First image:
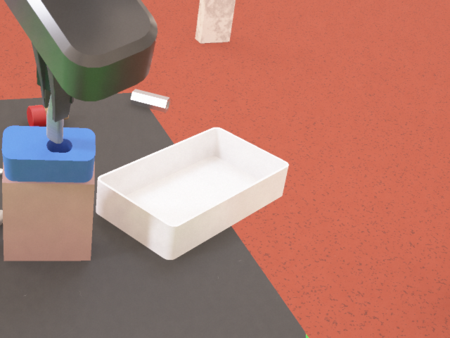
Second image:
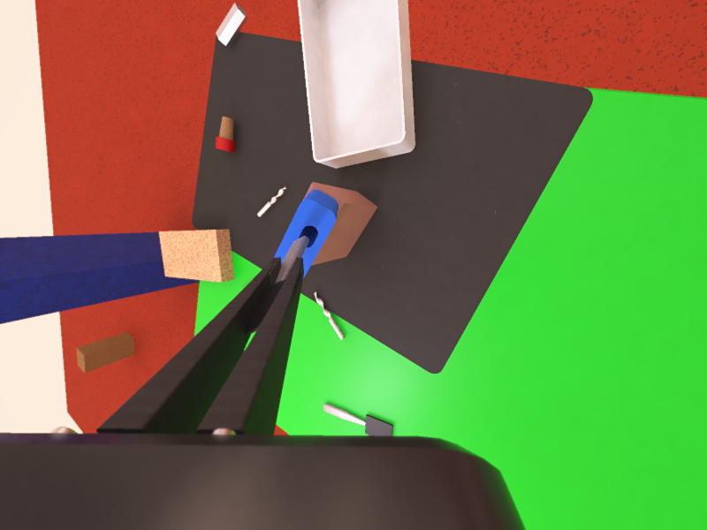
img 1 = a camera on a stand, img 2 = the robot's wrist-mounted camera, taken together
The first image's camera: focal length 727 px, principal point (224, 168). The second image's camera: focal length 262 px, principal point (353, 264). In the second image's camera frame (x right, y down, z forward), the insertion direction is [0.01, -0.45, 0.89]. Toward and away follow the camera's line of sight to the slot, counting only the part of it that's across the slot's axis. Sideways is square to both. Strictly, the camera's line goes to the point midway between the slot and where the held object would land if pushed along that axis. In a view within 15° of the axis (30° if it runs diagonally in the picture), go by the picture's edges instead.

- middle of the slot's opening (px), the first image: (59, 145)
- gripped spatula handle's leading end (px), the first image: (54, 140)
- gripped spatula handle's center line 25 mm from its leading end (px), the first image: (54, 124)
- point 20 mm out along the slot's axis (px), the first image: (59, 133)
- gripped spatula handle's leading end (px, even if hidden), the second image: (301, 240)
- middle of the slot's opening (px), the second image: (308, 236)
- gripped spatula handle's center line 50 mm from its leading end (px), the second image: (288, 267)
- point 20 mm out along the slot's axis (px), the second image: (303, 246)
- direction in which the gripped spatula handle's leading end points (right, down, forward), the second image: [0.01, -0.45, 0.89]
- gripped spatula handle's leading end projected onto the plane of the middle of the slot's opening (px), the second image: (302, 238)
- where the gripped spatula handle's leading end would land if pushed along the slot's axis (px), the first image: (54, 141)

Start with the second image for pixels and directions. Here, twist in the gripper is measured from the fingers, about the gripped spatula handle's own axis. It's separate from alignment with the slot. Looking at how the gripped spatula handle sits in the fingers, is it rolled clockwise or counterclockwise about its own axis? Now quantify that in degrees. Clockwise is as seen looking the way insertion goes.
counterclockwise, 28.5°

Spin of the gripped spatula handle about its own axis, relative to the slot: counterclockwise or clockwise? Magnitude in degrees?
clockwise, 31.4°

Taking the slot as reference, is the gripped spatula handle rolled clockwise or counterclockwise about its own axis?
clockwise

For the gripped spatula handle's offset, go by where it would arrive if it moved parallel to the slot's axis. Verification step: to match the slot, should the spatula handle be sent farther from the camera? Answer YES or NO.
NO

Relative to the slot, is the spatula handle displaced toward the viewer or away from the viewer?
Away from the viewer

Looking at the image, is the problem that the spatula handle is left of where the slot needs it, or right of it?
It's left of it.

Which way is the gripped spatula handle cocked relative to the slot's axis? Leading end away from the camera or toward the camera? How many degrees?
0.0°

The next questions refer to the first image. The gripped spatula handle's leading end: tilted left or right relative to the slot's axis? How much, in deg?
0.0°
